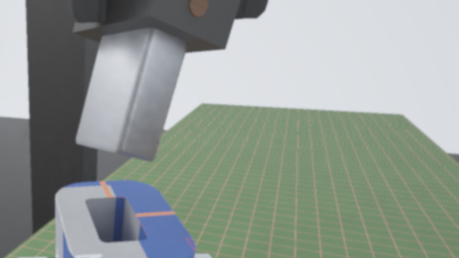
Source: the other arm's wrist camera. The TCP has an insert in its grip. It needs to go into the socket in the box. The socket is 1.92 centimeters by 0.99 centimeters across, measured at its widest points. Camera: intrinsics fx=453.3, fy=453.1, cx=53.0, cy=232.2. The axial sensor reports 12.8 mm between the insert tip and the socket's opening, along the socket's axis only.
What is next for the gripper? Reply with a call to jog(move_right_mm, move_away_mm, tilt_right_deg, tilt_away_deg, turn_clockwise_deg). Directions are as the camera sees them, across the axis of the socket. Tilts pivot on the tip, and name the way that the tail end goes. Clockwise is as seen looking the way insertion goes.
jog(1.4, -5.3, -11, -22, 16)
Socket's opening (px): (114, 217)
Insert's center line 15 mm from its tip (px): (131, 80)
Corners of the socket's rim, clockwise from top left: (83, 198), (125, 196), (149, 239), (100, 243)
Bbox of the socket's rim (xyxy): [83, 196, 149, 243]
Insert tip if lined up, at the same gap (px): (118, 162)
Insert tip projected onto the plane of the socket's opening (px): (108, 205)
